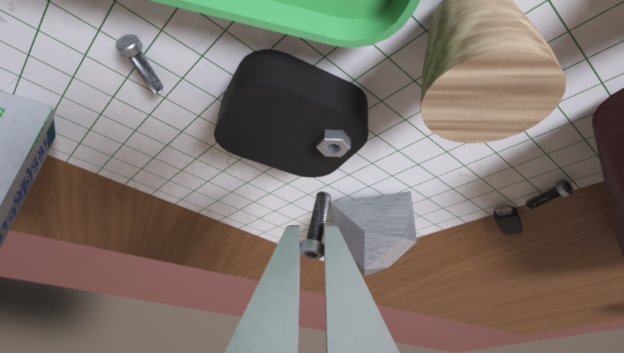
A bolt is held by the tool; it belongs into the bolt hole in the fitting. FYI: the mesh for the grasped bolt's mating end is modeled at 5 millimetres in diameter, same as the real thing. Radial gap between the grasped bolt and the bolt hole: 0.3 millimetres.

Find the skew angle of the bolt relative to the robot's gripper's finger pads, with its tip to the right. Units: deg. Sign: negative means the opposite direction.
12

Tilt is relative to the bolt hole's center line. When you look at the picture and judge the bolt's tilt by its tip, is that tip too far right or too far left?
The tip is too far right.

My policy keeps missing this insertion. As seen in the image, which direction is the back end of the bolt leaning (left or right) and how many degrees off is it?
Left, 8 degrees
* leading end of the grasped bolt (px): (324,195)
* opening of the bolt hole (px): (333,148)
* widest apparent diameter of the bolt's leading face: 15 px
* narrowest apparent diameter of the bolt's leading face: 7 px
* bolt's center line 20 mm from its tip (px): (311,249)
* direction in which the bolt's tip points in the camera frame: [0.20, -0.81, 0.55]
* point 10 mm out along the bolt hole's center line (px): (332,172)
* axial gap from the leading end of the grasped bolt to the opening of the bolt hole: 19.3 mm
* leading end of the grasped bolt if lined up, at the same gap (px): (331,195)
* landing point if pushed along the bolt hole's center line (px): (326,148)
